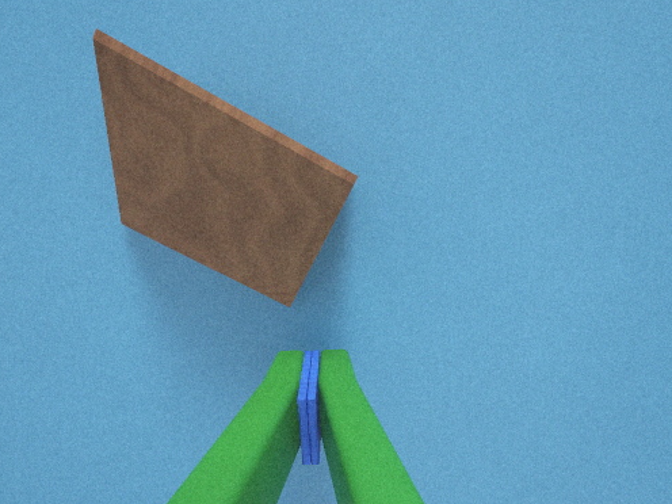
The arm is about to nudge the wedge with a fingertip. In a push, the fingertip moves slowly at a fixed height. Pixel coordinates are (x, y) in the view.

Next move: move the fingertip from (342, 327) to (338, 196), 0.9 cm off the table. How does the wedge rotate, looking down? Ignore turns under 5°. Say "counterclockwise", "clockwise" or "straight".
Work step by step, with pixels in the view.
In the view, it goes mostly up.
The center of mass is at (235, 182). Projected to the push's height, it's at (240, 183).
The push's line passes right of the center of mass.
Pushing up, right of the center of mass, turns it counterclockwise.
Answer: counterclockwise
